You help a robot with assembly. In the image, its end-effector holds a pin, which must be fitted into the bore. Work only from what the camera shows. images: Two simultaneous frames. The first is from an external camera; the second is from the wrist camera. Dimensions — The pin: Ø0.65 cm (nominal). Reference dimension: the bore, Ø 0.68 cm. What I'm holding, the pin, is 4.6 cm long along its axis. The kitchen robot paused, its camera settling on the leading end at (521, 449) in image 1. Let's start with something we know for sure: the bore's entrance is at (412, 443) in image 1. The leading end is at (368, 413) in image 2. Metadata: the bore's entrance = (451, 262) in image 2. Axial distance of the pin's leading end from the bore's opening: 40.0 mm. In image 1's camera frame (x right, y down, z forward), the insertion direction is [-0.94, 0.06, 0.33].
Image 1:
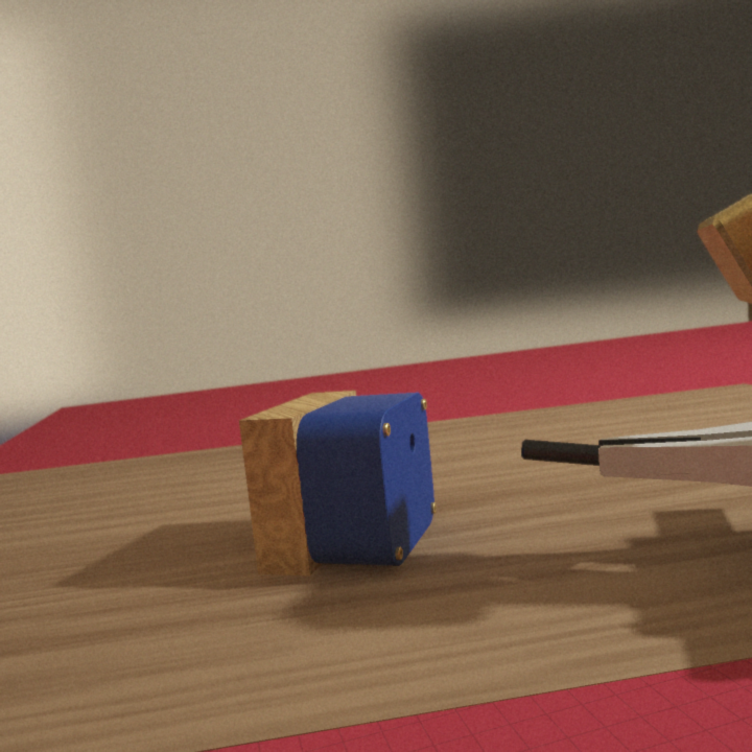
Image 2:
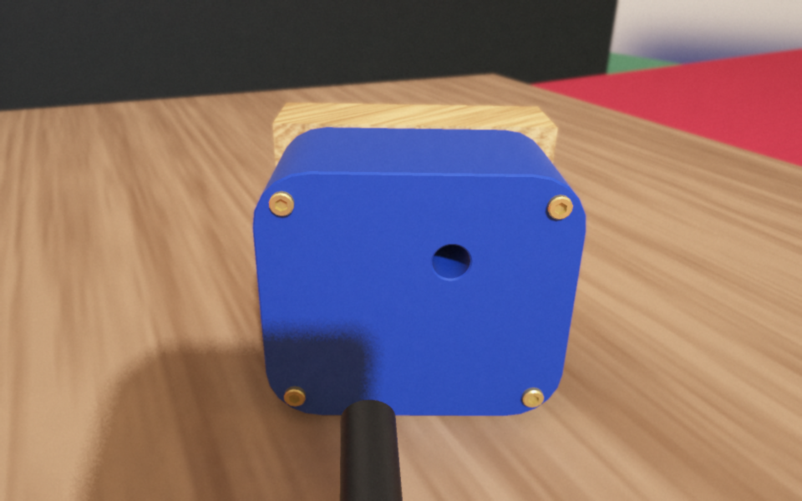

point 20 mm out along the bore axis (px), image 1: (467, 441)
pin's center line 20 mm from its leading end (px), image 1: (587, 454)
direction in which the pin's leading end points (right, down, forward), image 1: [-0.96, -0.06, 0.26]
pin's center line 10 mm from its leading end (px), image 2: (370, 485)
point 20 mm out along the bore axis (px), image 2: (463, 323)
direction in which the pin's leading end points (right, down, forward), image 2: [-0.07, -0.55, 0.83]
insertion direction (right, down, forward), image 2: [-0.02, -0.44, 0.90]
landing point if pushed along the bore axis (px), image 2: (375, 261)
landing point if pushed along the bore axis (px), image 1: (402, 452)
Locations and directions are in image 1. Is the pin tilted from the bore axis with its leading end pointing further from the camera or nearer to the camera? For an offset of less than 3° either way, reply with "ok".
nearer
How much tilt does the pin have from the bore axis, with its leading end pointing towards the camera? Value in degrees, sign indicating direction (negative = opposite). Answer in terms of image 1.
5
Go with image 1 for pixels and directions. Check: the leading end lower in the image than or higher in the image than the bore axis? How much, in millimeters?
lower, 3.0 mm
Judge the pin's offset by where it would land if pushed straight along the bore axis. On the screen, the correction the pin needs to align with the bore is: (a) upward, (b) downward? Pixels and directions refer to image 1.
(a) upward
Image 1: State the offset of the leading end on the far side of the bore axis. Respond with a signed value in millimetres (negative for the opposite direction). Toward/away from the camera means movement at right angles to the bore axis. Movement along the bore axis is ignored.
-13.3
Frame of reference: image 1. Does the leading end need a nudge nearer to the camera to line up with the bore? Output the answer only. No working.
no
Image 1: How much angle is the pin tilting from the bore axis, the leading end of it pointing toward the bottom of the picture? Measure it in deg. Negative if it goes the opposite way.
-6
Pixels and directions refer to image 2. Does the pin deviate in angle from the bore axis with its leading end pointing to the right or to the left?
left
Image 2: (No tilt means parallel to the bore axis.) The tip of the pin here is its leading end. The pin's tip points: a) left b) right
a
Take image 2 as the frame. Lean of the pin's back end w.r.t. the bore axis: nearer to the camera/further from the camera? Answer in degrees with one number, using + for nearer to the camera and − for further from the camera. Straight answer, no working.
-8
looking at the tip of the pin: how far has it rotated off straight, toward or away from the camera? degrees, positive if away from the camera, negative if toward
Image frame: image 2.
-8°
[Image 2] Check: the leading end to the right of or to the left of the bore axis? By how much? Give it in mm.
left, 13.5 mm
